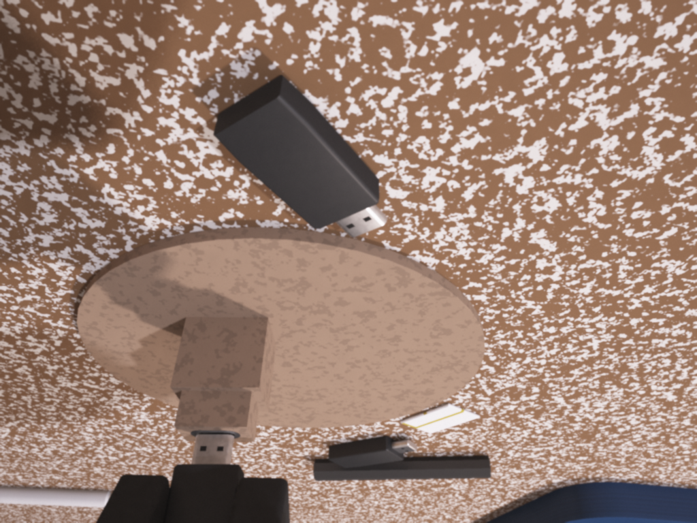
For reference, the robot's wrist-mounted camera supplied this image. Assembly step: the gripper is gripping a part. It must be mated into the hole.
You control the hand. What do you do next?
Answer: It's lined up and straight, so guide it straight in.

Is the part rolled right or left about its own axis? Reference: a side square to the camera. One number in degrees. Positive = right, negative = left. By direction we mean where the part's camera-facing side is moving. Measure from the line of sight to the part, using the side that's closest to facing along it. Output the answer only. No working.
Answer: -14

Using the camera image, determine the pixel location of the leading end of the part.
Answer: (215, 435)

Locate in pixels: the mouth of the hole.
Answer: (215, 434)

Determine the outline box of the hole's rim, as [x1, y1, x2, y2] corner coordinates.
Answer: [196, 432, 234, 436]

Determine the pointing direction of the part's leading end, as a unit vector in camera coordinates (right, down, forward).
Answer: [0.00, -0.79, 0.61]

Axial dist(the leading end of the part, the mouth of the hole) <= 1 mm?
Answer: yes

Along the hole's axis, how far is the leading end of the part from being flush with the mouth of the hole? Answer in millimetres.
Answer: 0.2 mm

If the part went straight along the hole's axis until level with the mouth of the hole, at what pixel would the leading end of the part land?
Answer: (215, 434)

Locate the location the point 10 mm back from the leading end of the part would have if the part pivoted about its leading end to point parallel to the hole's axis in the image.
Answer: (207, 483)

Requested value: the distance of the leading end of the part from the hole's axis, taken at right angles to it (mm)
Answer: 0.0
